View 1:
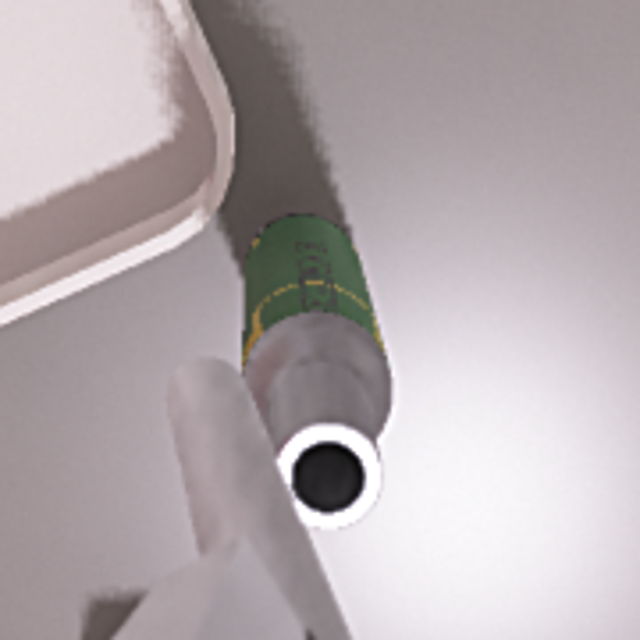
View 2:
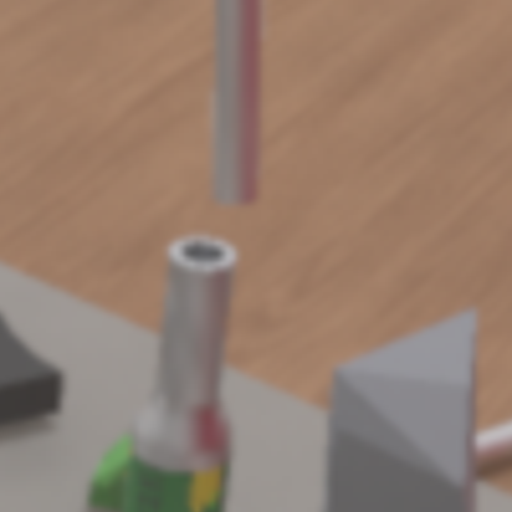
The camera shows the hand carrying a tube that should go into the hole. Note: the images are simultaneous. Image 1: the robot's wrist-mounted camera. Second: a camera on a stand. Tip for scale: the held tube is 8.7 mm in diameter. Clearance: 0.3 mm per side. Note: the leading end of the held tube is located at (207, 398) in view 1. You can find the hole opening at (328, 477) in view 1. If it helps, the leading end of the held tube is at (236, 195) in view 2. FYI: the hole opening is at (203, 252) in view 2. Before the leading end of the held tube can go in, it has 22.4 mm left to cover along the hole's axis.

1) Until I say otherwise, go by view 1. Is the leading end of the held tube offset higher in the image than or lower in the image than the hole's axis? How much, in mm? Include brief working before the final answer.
Tip at (207, 398), hole at (328, 477)
Gap along the axis ≈ 22.4 mm
Pushed straight in, it lands at (212, 350)
Its miss has a component of 129.7 px up in the image
Scale that way ≈ 8.4 px/mm
Offset = 129.7 / 8.4 = 15.4 mm
Answer: higher, 15.4 mm

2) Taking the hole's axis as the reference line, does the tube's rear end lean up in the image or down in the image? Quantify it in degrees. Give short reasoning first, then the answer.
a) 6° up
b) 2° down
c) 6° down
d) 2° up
Tip at (207, 398)
50 mm back along its center line: (248, 528)
If it were straight, that would be at (194, 552)
The difference has a component of 21.5 px up in the image
At about 11.88 px/mm, that's 21.5 / 11.88 = 1.8 mm
Its rear end leans asin(1.8 / 50) = 2° that way, so its tip points down in the image
Answer: d

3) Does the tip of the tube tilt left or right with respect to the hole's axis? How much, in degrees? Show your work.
Tip at (207, 398)
50 mm back along its center line: (248, 528)
If it were straight, that would be at (194, 552)
The difference has a component of 55.7 px right
At about 12.44 px/mm, that's 55.7 / 12.44 = 4.5 mm
Its rear end leans asin(4.5 / 50) = 5° that way, so its tip points left
Answer: left, 5°
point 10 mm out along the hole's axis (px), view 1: (331, 502)
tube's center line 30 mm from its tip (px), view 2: (238, 43)
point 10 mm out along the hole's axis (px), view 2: (208, 206)
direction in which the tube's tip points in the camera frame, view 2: [0.02, 0.82, 0.57]
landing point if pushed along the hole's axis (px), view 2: (223, 301)

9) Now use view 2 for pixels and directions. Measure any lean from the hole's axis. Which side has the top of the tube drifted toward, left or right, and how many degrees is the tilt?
Left, 6°
